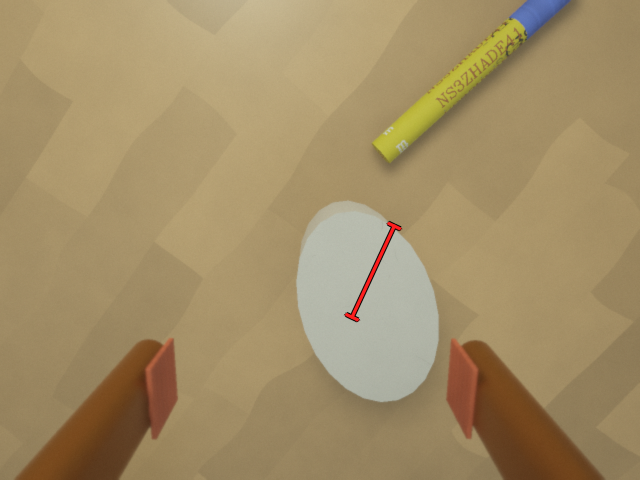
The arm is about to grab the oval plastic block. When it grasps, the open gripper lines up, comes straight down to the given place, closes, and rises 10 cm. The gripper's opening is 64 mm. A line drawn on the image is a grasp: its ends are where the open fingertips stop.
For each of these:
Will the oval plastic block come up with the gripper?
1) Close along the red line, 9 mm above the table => No
